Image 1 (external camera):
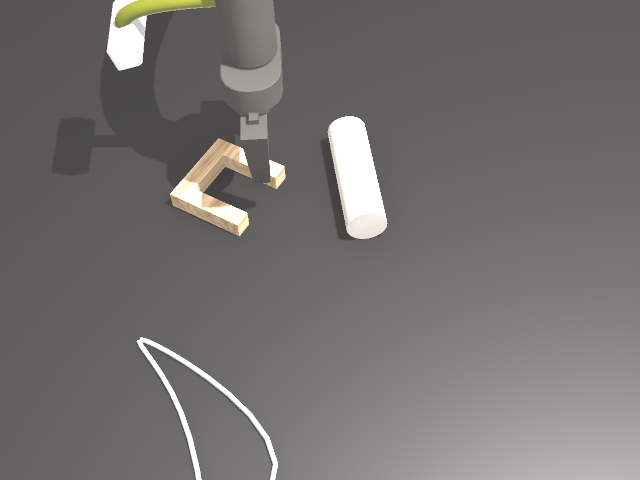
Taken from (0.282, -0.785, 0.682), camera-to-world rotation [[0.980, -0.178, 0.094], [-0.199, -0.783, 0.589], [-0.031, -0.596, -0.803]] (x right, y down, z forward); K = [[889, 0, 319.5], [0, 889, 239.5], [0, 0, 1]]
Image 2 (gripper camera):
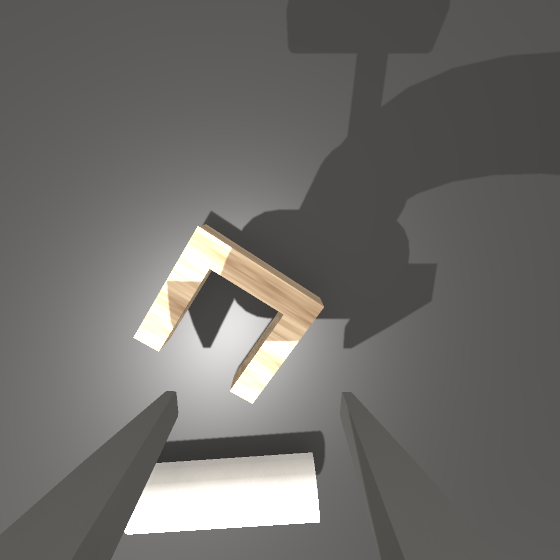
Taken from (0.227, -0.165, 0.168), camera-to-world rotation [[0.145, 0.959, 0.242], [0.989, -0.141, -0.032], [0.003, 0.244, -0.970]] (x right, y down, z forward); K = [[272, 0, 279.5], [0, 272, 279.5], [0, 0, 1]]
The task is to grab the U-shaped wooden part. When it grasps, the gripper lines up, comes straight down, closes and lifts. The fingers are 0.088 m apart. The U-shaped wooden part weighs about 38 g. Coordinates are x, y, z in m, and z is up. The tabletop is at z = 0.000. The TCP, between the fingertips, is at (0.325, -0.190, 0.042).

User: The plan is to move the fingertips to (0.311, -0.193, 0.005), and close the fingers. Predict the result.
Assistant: It's held firmly, and lifts cleanly.

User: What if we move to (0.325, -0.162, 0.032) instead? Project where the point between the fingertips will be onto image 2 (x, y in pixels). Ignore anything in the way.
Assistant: (308, 385)

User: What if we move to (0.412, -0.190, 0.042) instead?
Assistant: (282, 523)

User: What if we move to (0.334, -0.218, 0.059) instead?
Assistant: (204, 449)

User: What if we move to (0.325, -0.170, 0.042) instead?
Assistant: (296, 398)
